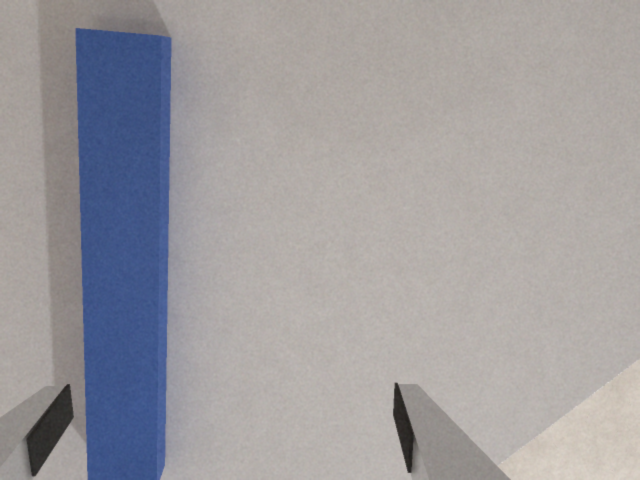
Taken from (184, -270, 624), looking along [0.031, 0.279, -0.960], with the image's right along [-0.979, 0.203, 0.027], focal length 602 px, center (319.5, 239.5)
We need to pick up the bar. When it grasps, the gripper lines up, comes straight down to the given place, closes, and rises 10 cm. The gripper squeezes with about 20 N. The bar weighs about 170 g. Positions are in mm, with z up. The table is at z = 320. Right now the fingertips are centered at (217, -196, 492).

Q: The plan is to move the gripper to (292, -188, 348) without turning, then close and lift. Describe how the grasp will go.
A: The fingers miss it, and close on air.
